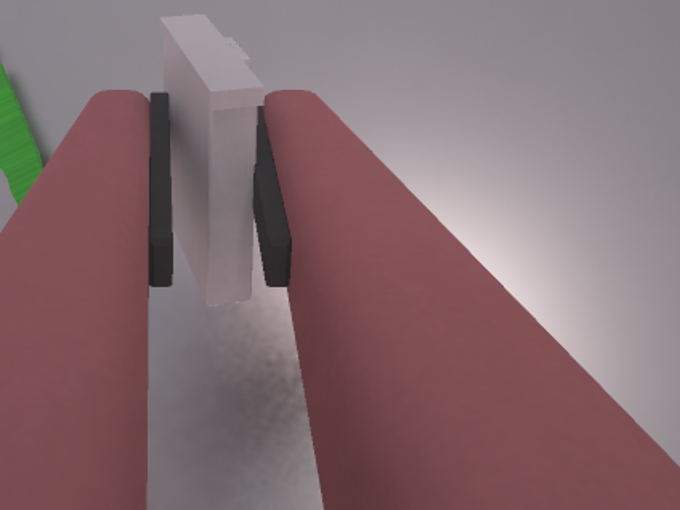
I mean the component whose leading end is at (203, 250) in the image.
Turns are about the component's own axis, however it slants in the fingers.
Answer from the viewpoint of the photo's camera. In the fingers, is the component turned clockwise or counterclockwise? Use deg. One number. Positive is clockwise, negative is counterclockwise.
-13
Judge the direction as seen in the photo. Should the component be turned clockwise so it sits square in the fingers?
Yes
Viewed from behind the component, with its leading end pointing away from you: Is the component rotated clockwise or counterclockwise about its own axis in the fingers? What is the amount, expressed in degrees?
Counterclockwise, 13°
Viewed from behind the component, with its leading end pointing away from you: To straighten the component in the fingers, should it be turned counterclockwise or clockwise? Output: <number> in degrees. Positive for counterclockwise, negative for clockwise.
-13
